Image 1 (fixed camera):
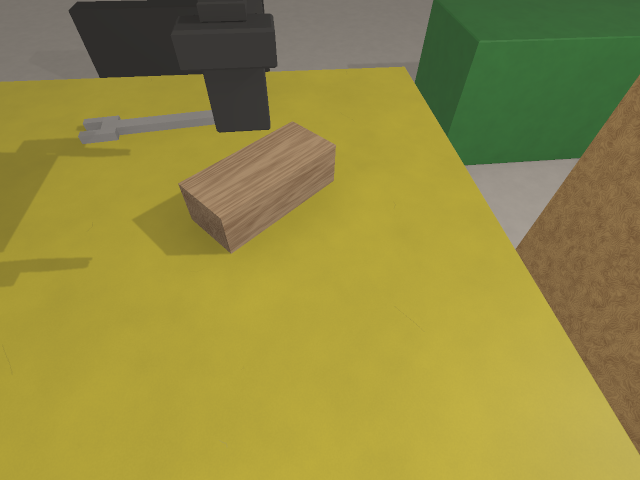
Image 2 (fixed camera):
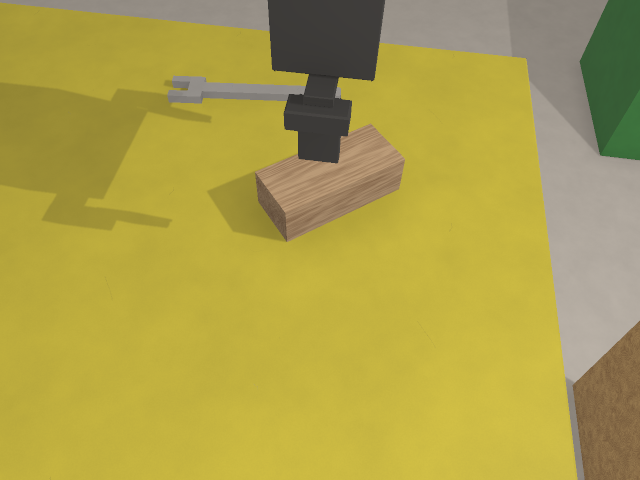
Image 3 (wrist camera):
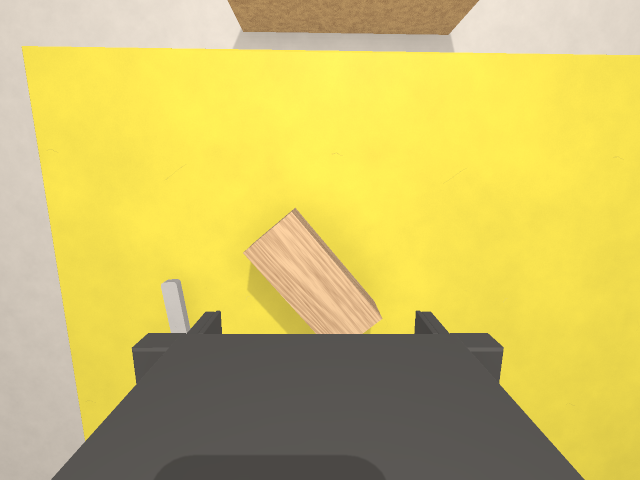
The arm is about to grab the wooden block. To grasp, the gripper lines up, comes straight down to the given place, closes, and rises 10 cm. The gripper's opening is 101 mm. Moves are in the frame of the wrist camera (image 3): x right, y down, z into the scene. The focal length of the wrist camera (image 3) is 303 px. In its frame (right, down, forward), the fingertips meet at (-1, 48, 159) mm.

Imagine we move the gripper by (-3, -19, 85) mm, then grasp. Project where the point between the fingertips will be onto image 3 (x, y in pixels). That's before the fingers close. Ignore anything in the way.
(314, 276)

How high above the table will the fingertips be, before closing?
10 mm

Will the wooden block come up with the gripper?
Yes

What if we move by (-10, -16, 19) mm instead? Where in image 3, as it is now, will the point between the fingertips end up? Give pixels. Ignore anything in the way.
(300, 294)

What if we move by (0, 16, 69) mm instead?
(318, 324)

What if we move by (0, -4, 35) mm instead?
(318, 308)
